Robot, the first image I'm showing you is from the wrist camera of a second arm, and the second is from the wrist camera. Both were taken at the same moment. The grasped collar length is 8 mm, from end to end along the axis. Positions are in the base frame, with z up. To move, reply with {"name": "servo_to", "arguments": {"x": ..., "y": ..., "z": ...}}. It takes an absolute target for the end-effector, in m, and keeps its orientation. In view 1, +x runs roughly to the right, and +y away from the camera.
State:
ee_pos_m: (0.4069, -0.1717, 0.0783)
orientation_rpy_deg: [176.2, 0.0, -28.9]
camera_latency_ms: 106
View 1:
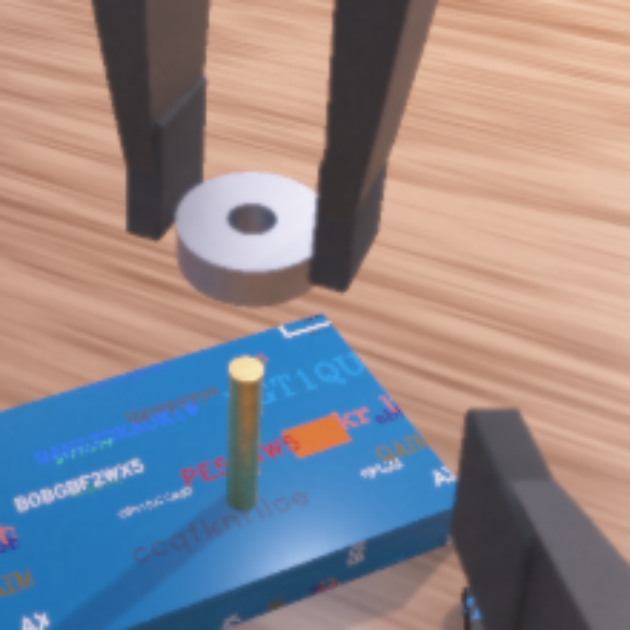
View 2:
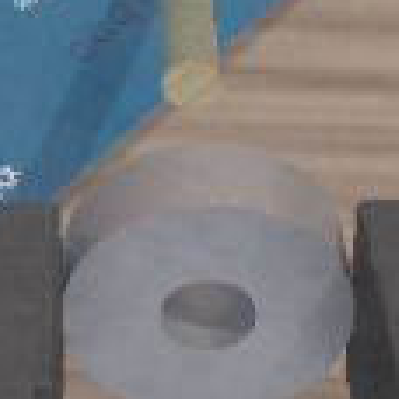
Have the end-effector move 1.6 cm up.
{"name": "servo_to", "arguments": {"x": 0.4069, "y": -0.1717, "z": 0.0943}}
